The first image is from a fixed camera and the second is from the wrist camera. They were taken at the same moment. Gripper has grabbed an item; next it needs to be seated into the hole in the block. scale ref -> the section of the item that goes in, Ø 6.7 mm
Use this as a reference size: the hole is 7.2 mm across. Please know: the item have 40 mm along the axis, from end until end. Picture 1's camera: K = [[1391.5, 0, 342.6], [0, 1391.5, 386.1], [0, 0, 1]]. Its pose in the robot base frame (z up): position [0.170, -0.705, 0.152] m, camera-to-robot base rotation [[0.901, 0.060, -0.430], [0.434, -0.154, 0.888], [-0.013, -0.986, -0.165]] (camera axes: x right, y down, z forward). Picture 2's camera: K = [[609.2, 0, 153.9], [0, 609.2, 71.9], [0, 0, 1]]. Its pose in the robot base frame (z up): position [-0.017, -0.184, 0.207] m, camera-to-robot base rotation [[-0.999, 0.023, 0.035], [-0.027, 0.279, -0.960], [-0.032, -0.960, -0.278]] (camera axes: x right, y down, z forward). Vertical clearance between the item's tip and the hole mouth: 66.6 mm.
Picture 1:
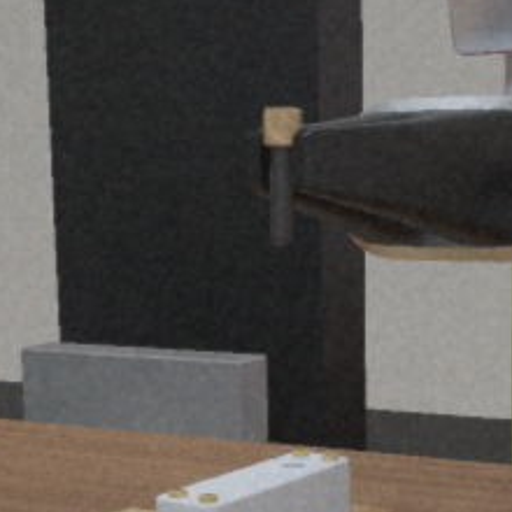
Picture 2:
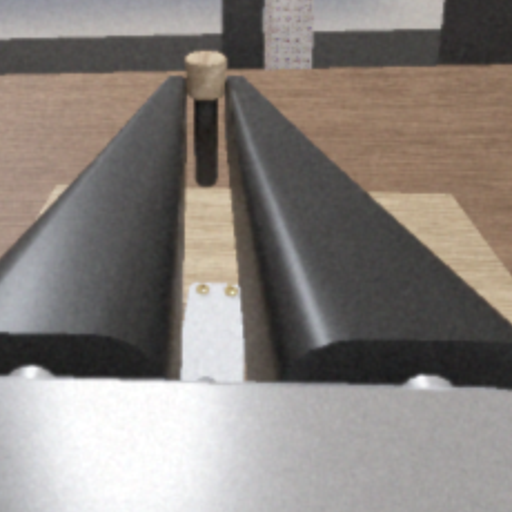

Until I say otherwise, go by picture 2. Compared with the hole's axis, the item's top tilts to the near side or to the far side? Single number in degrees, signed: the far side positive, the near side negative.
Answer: -3.8
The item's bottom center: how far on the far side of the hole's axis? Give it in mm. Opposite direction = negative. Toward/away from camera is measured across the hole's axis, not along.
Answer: +3.7
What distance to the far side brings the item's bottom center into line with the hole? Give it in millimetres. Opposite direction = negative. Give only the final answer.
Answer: -3.7
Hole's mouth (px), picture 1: (293, 465)
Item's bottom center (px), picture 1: (281, 246)
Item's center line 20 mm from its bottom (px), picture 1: (281, 177)
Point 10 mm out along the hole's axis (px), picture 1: (292, 433)
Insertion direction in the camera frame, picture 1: [0.01, 0.99, 0.17]
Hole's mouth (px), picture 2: (206, 385)
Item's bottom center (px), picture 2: (206, 186)
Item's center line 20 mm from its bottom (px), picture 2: (205, 123)
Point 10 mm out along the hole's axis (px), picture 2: (205, 358)
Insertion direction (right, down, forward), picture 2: [0.03, 0.96, 0.28]
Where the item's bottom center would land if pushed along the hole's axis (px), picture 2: (207, 376)
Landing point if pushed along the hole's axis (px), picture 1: (285, 467)
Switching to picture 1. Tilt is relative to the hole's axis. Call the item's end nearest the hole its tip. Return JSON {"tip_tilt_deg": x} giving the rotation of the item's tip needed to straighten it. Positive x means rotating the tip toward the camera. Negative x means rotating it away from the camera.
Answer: {"tip_tilt_deg": -3.3}
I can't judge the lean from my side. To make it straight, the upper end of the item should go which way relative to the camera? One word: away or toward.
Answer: toward
